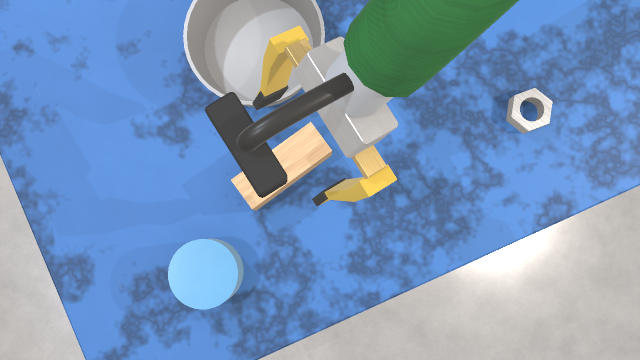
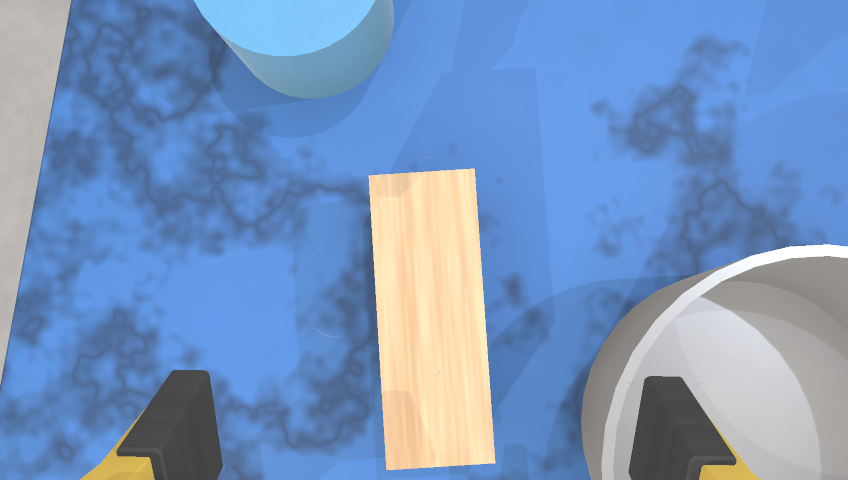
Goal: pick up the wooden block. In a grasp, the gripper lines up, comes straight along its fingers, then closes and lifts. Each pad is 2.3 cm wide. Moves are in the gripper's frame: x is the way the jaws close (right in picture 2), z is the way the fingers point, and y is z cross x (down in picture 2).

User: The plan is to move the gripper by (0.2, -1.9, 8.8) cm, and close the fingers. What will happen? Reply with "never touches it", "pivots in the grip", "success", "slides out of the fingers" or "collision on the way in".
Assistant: success

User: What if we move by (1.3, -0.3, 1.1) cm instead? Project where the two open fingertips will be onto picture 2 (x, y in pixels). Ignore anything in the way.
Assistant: (288, 376) and (679, 382)

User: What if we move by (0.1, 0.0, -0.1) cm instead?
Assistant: (222, 422) and (643, 428)

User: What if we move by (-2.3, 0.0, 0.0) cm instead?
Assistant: (111, 419) and (529, 425)
